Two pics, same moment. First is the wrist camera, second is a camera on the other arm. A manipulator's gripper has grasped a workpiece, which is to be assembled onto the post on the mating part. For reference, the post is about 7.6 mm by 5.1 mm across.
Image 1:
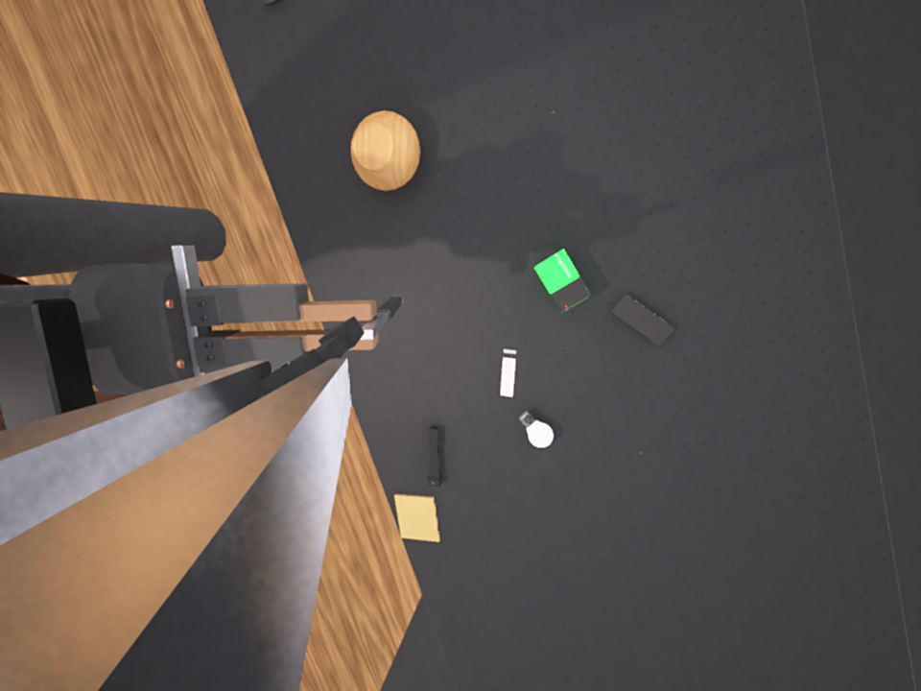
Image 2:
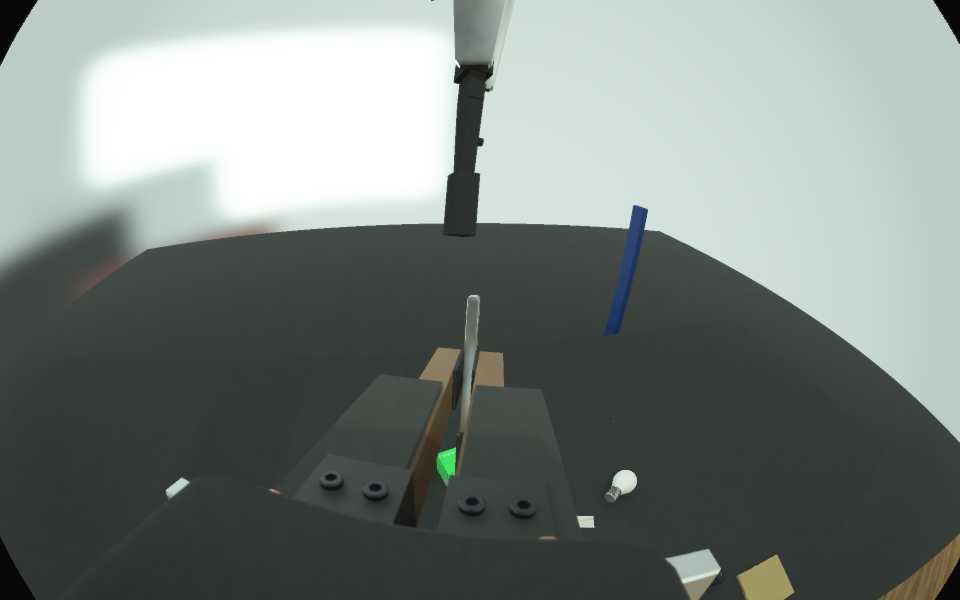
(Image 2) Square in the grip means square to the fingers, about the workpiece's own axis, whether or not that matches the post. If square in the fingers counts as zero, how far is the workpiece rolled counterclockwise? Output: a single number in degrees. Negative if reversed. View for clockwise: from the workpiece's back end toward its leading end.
28
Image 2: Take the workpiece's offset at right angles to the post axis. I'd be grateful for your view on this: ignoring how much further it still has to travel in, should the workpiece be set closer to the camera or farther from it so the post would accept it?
farther
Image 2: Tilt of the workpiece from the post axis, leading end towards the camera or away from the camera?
towards
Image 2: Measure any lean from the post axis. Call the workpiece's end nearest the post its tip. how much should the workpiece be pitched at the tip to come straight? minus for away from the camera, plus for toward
-2°
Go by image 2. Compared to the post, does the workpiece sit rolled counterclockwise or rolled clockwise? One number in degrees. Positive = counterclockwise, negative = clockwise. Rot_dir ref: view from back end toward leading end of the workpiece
28
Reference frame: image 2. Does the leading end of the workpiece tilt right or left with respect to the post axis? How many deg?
0°
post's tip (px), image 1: (365, 335)
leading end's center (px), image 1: (348, 330)
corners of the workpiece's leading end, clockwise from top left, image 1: (332, 328), (354, 315), (365, 333), (343, 345)
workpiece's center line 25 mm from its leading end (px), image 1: (336, 343)
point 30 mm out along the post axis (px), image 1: (352, 349)
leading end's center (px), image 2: (458, 235)
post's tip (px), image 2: (474, 295)
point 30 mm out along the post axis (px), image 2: (479, 221)
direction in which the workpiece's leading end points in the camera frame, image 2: [-0.07, 0.99, 0.12]
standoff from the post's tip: 0.0238 m
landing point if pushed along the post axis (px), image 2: (455, 295)
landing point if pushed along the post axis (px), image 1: (359, 321)
